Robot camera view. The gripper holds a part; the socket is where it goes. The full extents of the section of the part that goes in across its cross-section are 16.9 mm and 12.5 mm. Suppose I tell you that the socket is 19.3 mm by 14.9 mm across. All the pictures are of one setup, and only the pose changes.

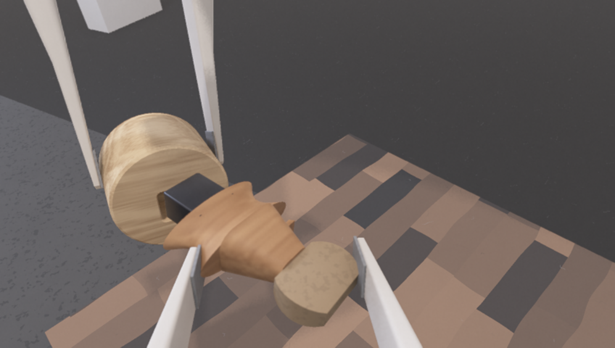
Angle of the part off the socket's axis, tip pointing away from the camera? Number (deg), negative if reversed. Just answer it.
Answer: -14

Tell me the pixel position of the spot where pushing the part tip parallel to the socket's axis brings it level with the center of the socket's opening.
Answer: (173, 176)

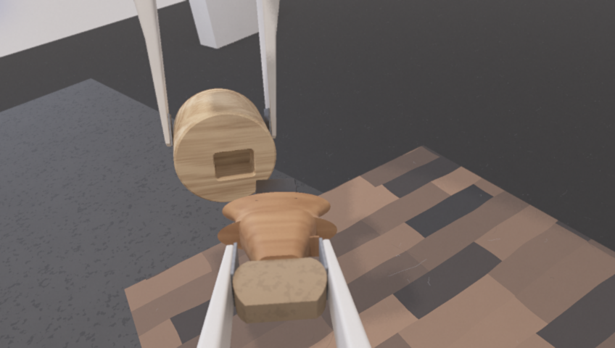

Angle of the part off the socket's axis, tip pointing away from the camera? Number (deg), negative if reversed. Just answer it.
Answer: 7

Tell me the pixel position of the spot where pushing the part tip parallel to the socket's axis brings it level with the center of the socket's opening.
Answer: (263, 162)

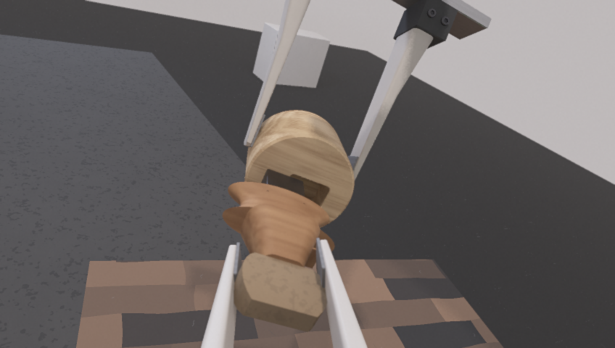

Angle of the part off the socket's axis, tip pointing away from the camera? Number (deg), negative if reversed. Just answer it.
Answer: -3

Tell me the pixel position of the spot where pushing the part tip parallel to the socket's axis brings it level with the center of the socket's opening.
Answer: (280, 184)

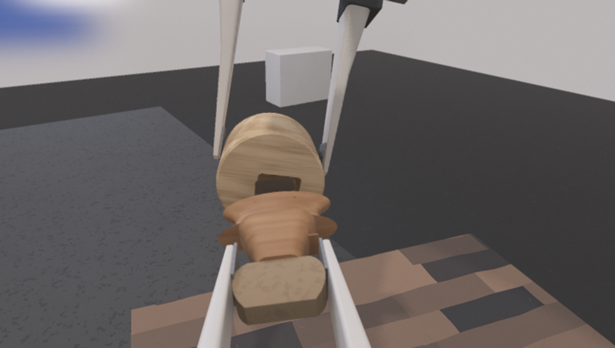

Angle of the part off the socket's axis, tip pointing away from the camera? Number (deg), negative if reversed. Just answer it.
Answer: -4

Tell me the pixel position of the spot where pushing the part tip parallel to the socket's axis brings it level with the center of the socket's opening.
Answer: (275, 186)

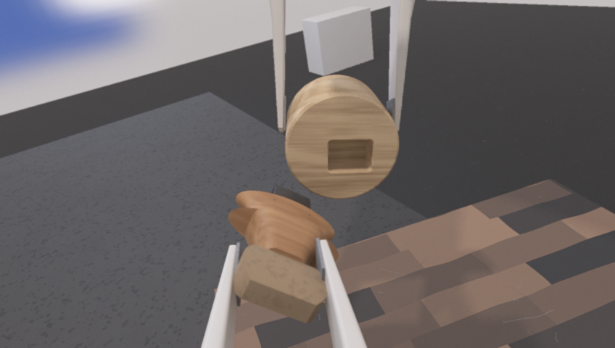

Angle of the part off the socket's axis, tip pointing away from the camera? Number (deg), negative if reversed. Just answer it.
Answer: 7

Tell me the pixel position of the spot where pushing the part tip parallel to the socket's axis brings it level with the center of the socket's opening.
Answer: (287, 199)

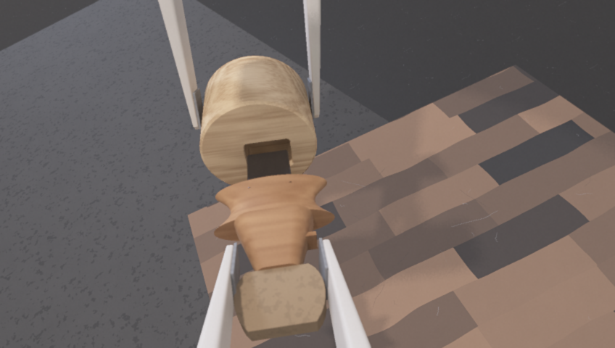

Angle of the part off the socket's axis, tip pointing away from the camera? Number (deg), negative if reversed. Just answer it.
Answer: 0

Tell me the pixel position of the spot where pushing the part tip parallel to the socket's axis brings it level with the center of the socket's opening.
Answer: (268, 155)
